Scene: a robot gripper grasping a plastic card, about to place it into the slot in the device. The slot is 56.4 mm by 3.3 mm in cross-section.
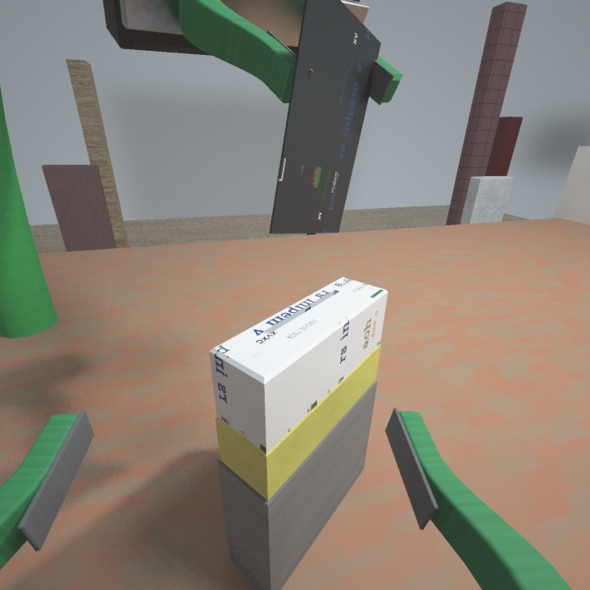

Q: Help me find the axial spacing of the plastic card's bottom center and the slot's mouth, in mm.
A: 34.2
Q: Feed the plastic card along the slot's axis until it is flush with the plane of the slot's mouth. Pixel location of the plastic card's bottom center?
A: (306, 298)
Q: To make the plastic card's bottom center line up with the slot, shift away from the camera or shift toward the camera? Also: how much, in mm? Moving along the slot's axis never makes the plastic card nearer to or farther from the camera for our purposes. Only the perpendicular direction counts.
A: 11.7 mm toward
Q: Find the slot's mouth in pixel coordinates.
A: (306, 309)
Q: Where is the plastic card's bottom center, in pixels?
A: (308, 233)
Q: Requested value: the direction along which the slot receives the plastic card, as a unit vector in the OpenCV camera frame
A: [-0.02, 0.90, 0.43]
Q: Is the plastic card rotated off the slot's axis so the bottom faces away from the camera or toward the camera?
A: Toward
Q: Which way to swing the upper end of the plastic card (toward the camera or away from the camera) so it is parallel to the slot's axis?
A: Toward
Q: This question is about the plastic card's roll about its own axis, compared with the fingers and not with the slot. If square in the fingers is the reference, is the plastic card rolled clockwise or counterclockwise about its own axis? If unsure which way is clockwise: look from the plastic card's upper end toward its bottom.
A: Counterclockwise
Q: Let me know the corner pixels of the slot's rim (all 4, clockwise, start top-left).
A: (263, 331), (334, 289), (340, 291), (268, 334)
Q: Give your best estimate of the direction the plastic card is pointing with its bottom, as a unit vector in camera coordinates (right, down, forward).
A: [-0.18, 0.93, 0.33]
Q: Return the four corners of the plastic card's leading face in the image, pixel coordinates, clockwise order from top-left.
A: (271, 233), (335, 232), (337, 232), (272, 234)
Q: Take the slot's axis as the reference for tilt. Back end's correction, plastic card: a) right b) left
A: b
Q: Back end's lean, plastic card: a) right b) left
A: a
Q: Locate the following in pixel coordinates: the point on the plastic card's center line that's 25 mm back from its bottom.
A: (319, 177)
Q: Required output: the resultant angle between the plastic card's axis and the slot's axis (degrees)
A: 11
